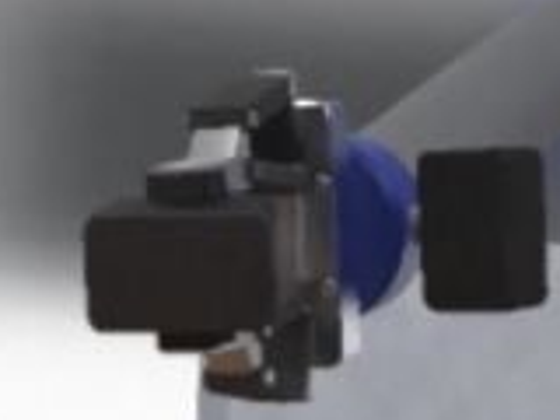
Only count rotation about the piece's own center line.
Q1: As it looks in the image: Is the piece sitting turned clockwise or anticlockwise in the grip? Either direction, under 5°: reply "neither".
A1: neither

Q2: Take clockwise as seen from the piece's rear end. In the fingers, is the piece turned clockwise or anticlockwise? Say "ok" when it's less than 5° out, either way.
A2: ok
